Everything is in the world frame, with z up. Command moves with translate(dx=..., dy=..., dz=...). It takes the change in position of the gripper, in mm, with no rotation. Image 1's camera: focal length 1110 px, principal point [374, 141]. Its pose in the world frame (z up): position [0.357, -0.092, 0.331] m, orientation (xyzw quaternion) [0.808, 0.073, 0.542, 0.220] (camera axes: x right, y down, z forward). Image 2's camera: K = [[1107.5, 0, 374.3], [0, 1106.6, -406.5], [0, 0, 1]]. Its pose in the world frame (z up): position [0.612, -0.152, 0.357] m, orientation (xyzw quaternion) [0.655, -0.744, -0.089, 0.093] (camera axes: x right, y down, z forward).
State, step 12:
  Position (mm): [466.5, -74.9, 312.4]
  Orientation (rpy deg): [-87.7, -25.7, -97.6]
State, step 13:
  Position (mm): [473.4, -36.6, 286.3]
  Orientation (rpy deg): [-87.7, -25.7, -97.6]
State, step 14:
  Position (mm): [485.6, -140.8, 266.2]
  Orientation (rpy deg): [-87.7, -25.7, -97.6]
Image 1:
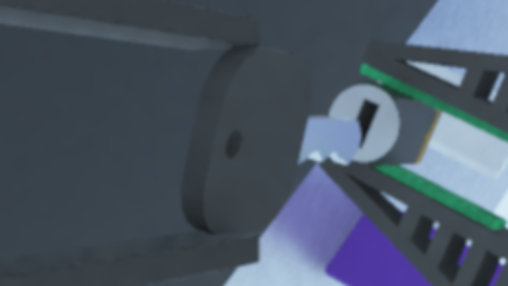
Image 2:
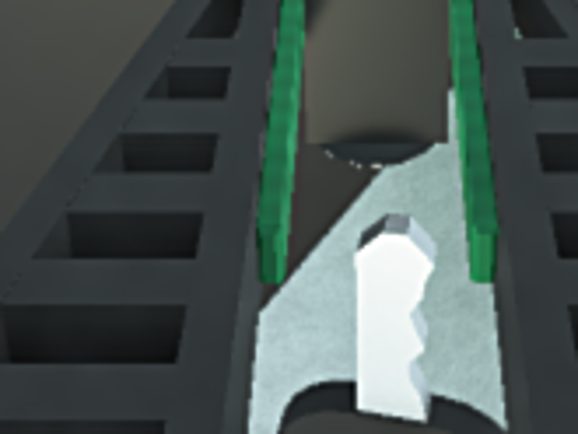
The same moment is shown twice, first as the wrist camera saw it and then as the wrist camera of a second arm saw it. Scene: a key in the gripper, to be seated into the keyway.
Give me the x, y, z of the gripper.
[485.6, -140.8, 266.2]
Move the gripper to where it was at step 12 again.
translate(dx=-19.1, dy=65.9, dz=46.2)
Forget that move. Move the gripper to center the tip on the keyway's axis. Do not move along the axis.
translate(dx=0.3, dy=1.9, dz=-3.5)
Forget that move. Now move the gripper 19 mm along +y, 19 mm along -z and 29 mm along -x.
translate(dx=-29.0, dy=19.0, dz=-19.0)
